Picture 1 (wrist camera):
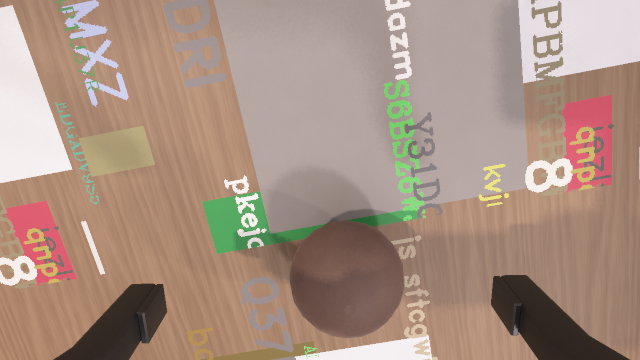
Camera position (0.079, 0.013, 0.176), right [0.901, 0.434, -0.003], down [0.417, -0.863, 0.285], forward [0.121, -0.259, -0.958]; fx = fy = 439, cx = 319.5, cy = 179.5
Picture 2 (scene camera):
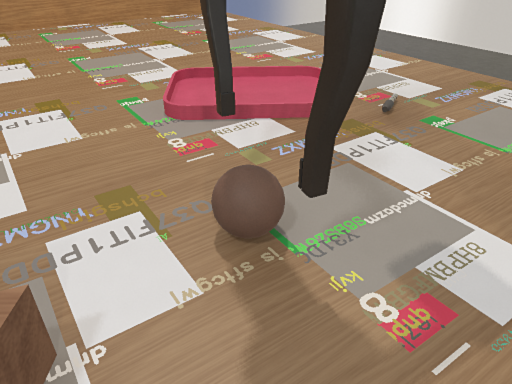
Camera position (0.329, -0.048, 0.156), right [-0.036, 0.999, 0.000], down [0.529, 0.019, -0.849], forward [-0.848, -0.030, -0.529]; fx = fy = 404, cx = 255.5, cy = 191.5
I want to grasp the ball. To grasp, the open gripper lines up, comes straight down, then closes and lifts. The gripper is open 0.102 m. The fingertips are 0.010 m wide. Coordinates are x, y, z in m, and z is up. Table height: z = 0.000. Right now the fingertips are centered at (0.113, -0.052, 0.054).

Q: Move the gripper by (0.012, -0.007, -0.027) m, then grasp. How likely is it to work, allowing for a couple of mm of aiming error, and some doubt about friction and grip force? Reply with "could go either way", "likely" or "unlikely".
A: likely

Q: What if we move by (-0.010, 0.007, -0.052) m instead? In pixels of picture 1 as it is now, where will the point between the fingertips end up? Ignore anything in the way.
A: (312, 206)

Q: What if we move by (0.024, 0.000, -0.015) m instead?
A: (388, 297)

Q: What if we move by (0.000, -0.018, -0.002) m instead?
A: (303, 333)
